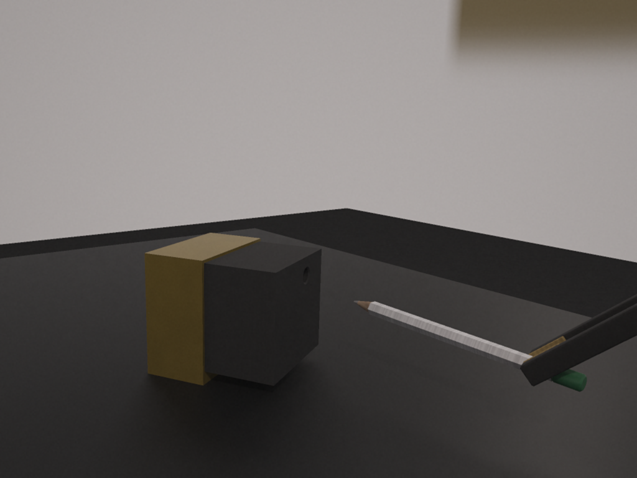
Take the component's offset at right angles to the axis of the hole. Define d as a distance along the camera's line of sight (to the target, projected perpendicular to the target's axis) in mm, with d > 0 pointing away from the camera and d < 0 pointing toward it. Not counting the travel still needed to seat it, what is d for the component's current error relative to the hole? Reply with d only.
19
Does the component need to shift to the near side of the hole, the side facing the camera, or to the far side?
near
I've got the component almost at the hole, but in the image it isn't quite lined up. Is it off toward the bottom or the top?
bottom
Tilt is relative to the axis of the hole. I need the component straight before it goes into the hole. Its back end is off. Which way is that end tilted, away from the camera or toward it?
Toward the camera.
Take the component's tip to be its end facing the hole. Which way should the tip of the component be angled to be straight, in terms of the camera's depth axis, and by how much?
Toward the camera, 20°
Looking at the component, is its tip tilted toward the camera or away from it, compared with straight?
away
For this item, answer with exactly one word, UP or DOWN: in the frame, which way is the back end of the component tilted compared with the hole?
DOWN
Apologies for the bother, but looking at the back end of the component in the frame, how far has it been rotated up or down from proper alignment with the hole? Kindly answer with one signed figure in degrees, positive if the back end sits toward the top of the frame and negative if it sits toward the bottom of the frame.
-9°
